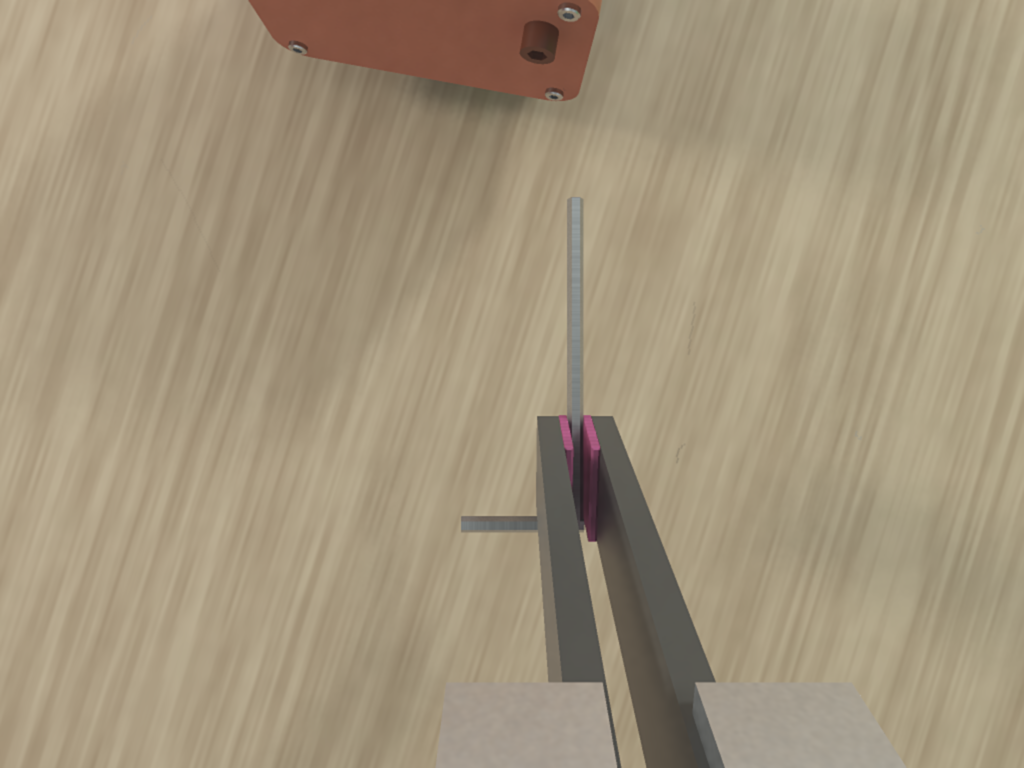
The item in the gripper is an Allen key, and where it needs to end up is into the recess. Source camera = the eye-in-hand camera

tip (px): (575, 198)
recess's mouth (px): (537, 55)
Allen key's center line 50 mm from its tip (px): (575, 450)
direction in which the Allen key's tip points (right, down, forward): [0.00, -1.00, 0.00]
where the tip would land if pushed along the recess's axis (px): (596, 78)
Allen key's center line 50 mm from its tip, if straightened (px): (531, 447)
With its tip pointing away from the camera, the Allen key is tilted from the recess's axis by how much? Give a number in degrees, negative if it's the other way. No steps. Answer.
-0.4
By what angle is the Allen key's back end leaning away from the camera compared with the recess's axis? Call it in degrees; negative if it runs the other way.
0.4
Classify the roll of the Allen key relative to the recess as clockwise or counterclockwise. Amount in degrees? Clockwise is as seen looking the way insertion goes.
Can't tell exactly from this view: somewhere between 4.0° clockwise and 24.0° counterclockwise. A closer look or another angle would help.
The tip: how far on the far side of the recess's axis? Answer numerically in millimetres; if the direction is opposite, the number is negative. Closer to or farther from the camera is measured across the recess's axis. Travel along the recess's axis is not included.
5.0
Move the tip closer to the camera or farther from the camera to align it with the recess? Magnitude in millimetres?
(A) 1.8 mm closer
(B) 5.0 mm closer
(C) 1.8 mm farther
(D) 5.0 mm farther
B
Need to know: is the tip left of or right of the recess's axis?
right
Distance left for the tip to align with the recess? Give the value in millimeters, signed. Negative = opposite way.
12.1
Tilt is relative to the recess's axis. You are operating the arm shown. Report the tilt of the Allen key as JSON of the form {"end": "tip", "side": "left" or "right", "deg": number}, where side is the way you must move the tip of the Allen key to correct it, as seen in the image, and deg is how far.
{"end": "tip", "side": "right", "deg": 9.9}
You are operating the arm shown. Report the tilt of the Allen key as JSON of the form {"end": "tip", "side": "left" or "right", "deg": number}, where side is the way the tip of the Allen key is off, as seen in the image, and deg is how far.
{"end": "tip", "side": "left", "deg": 9.9}
